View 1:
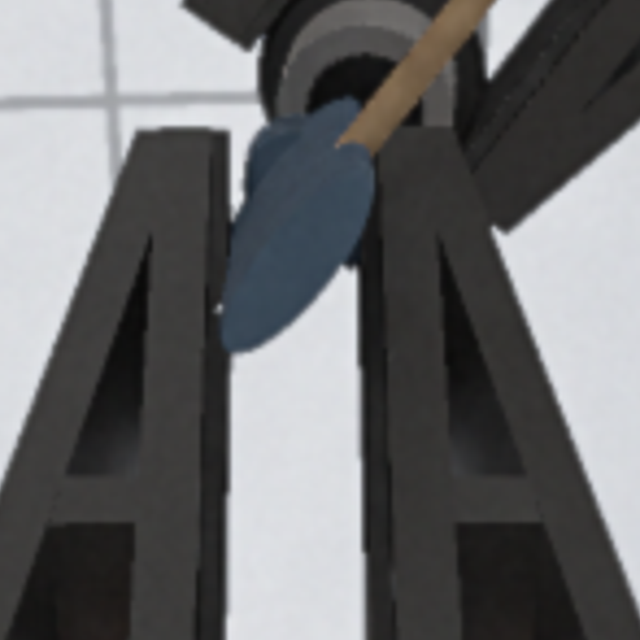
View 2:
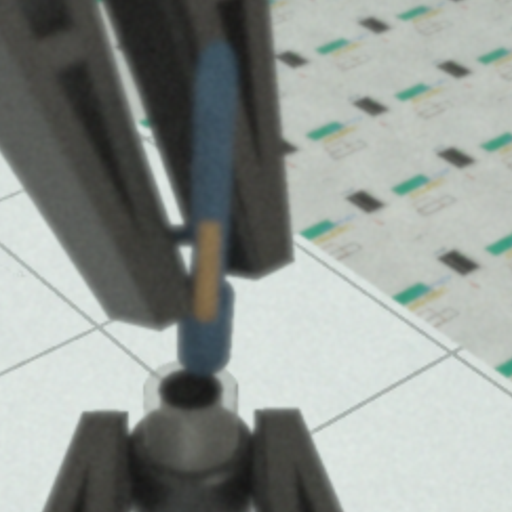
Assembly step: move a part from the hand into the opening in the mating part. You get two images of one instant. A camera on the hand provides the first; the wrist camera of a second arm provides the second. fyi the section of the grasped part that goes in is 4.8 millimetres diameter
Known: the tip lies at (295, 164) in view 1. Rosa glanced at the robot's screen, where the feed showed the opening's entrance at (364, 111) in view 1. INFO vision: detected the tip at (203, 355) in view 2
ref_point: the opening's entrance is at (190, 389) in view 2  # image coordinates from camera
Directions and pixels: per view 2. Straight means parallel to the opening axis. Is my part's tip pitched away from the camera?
Yes.
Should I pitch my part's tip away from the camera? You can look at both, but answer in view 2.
No.
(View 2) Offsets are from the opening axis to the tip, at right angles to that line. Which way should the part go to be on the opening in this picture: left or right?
left
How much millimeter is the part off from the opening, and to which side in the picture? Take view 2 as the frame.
1 mm to the right
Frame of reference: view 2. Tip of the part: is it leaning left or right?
Left.
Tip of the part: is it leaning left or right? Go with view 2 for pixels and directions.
Left.
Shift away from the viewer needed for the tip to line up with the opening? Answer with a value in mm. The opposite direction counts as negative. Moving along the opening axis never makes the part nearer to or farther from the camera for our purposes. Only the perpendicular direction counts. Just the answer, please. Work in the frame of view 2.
-4
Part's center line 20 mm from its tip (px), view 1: (296, 224)
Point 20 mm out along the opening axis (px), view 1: (340, 238)
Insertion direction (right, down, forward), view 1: [0.07, -0.29, 0.95]
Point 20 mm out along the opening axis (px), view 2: (188, 194)
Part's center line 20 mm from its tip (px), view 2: (211, 188)
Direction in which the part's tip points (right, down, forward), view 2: [-0.03, 0.59, 0.81]
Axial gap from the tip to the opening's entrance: 1 mm
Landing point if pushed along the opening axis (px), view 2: (203, 360)
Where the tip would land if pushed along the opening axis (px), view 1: (296, 160)
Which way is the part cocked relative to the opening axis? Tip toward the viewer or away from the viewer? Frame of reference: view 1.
Away
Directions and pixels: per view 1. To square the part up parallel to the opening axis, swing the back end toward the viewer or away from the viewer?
Away
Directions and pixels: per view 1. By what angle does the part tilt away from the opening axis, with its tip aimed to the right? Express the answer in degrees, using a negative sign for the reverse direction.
-2
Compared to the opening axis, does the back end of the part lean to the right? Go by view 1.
Yes
